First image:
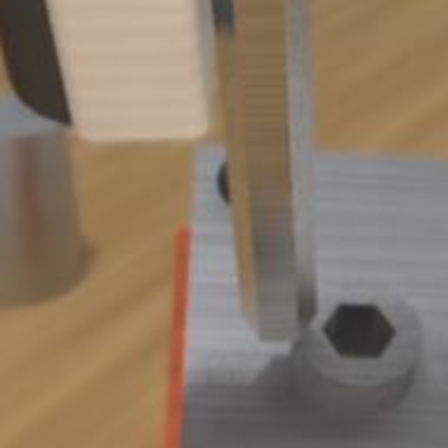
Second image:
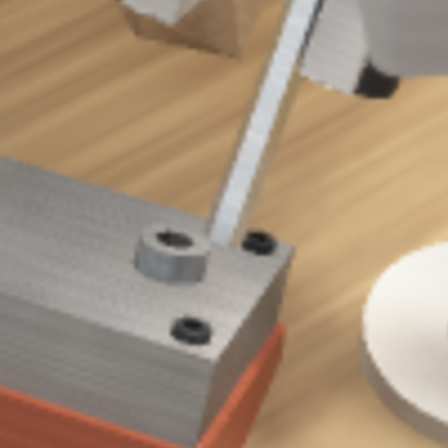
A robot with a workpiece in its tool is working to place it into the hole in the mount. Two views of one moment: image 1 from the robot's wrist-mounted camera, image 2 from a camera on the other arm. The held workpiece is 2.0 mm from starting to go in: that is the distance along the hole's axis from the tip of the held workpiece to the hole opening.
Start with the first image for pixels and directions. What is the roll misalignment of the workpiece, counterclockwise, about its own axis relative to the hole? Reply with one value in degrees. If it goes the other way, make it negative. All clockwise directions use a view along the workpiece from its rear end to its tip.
0

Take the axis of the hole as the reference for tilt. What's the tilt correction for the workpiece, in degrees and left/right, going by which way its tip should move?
6° left

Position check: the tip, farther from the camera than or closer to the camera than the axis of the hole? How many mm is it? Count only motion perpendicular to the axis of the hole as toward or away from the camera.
1 mm closer

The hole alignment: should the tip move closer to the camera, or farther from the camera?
Farther

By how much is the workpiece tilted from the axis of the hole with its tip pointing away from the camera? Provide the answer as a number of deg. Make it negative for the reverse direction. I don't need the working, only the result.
1

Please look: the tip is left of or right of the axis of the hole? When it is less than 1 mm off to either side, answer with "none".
Left

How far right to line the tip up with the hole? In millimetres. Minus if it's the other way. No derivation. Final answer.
7
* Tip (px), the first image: (279, 317)
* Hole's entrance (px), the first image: (358, 330)
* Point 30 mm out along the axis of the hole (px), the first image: (406, 90)
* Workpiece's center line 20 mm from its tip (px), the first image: (270, 163)
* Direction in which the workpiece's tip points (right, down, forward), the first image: [0.00, 0.63, 0.78]
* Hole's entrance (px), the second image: (175, 240)
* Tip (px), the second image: (221, 240)
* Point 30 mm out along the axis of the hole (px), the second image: (214, 65)
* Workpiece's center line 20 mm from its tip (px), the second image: (261, 129)
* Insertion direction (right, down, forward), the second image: [-0.18, 0.90, 0.41]
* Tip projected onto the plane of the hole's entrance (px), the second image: (218, 252)
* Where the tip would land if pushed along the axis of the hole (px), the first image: (277, 331)
